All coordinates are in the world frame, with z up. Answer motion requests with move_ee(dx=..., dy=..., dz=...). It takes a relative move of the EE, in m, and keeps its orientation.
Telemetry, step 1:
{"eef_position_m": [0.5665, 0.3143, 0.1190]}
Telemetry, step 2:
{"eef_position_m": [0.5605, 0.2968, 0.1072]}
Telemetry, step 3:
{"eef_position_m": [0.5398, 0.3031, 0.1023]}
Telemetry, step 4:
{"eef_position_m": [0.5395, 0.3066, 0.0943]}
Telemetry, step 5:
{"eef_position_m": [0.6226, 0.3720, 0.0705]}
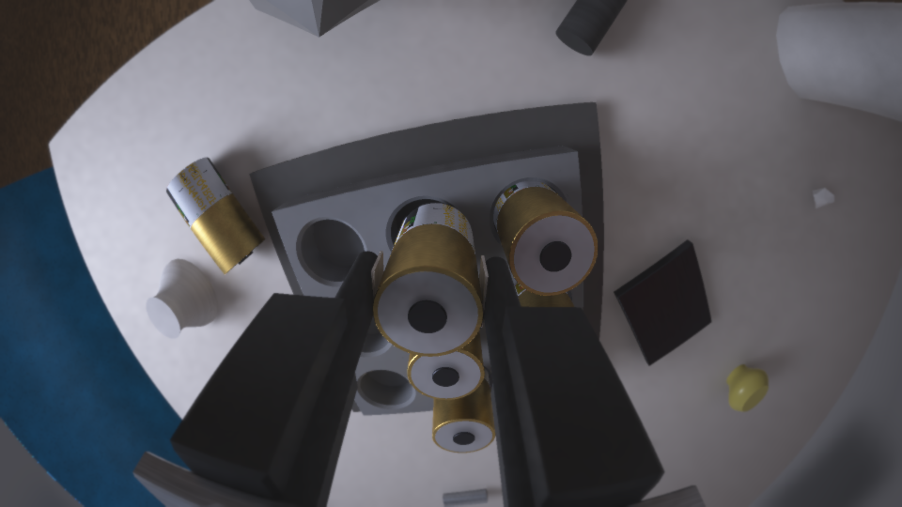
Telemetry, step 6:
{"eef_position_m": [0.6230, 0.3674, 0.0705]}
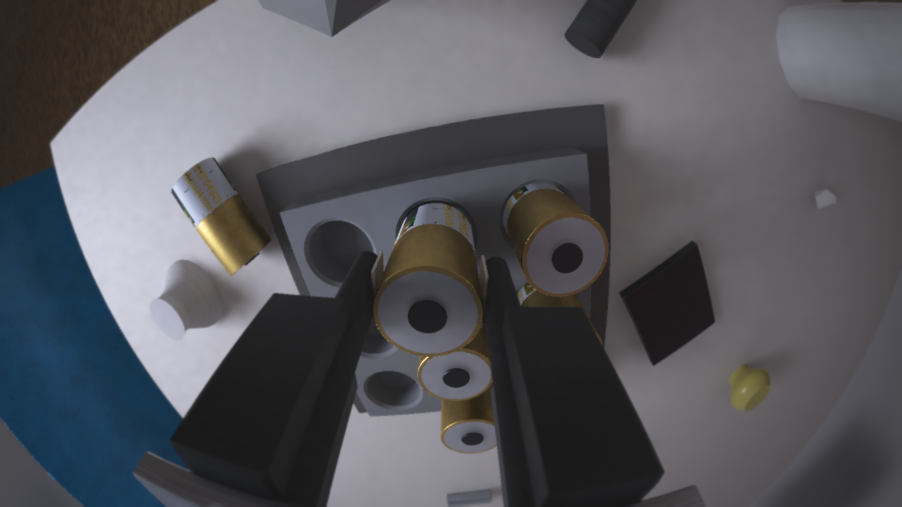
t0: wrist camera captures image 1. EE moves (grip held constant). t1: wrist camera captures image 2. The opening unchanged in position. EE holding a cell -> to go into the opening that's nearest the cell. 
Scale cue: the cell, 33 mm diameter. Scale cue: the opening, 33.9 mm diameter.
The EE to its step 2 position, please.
move_ee(dx=-0.0625, dy=-0.0706, dz=0.0367)
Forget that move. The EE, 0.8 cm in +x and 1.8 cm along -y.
move_ee(dx=0.0080, dy=-0.0180, dz=0.0000)
